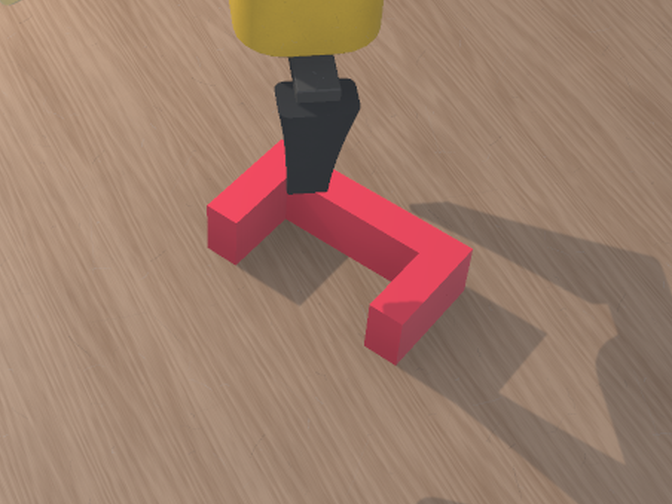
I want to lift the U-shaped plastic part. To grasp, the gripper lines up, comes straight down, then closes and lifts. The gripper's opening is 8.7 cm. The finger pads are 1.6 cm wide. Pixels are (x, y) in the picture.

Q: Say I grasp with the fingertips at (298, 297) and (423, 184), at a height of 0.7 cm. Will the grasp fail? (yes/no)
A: no
